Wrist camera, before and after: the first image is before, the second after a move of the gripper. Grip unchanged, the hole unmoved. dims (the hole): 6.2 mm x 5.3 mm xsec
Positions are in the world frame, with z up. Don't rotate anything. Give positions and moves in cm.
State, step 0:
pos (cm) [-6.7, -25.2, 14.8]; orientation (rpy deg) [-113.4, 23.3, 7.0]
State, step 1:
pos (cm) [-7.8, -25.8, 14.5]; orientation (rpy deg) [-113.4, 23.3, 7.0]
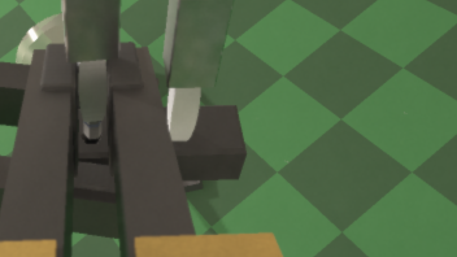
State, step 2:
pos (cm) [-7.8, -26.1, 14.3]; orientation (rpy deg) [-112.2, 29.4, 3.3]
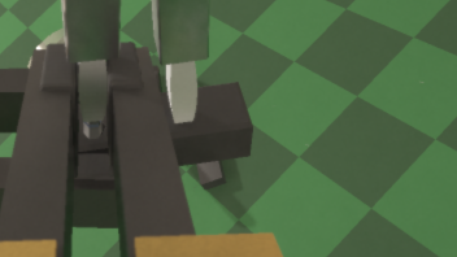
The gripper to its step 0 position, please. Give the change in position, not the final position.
[1.1, 0.9, 0.5]
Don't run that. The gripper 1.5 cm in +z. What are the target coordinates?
[-7.8, -26.1, 15.8]
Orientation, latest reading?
[-112.2, 29.4, 3.3]
